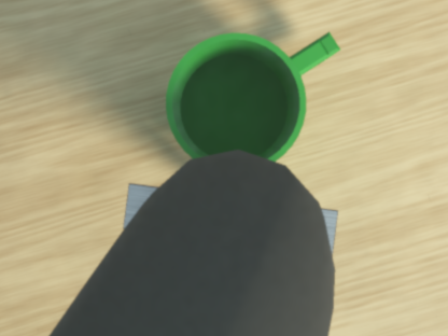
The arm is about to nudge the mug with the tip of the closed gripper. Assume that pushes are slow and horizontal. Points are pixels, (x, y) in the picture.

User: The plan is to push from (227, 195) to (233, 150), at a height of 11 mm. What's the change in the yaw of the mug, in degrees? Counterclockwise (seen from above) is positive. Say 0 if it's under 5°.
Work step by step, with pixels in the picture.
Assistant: In the picture, it goes mostly up.
The center of mass is at (243, 100).
The push's line passes through the center of mass.
Pushing up, through the center of mass, slides it with almost no turn.
Answer: 0
